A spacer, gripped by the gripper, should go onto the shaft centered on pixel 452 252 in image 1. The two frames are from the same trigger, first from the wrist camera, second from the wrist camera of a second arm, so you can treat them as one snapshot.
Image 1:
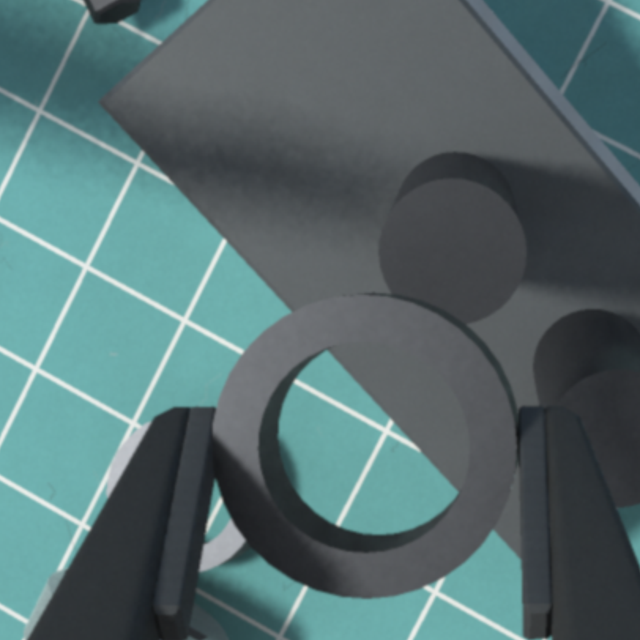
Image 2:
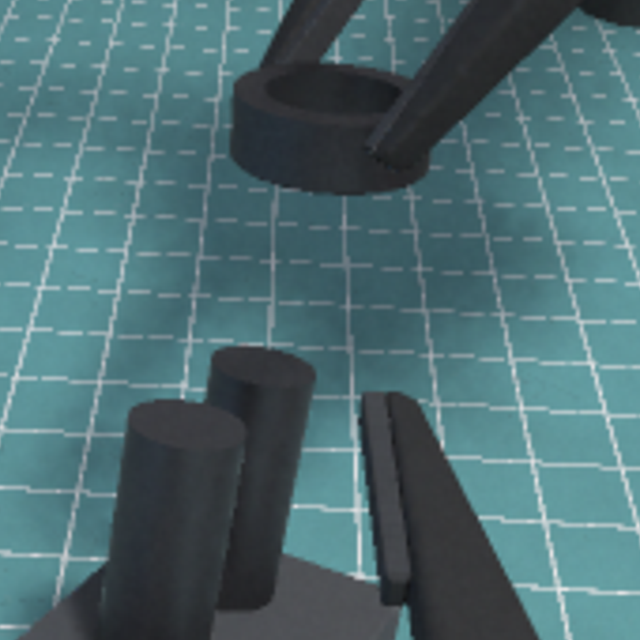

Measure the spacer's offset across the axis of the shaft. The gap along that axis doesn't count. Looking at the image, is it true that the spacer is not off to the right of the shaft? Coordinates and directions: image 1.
Yes

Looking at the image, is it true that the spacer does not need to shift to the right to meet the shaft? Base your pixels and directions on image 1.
No

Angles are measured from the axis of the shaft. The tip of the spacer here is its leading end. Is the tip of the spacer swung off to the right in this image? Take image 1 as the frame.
Yes.

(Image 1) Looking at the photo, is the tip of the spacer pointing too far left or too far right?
It's pointing too far right.

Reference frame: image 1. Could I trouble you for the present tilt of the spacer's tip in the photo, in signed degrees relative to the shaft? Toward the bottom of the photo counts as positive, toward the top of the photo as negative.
+9°

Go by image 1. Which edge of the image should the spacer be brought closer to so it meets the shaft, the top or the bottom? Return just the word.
top

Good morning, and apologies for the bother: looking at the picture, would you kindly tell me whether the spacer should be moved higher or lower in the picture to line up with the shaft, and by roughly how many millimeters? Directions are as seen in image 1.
Higher, by 10.7 mm
